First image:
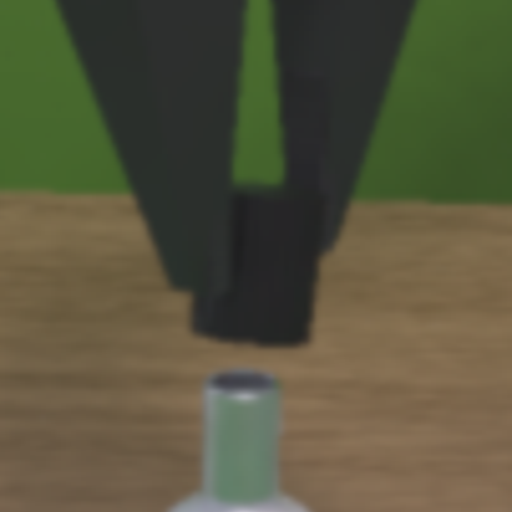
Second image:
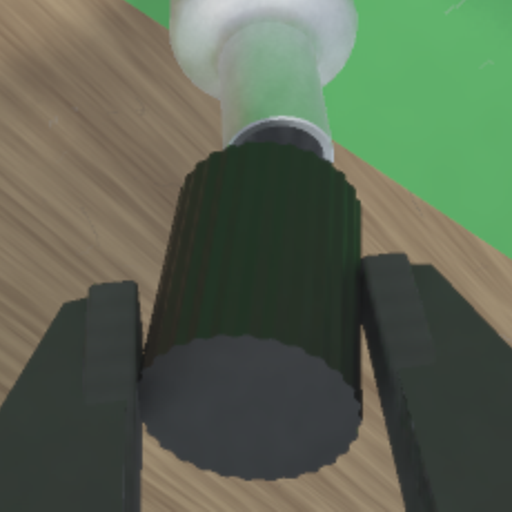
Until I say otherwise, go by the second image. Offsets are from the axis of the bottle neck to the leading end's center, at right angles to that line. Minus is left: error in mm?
-2 mm

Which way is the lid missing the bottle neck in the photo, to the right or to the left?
It's missing it to the left.

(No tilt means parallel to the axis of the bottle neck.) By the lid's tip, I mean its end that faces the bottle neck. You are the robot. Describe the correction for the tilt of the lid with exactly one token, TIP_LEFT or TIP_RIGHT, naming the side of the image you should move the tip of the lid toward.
TIP_LEFT
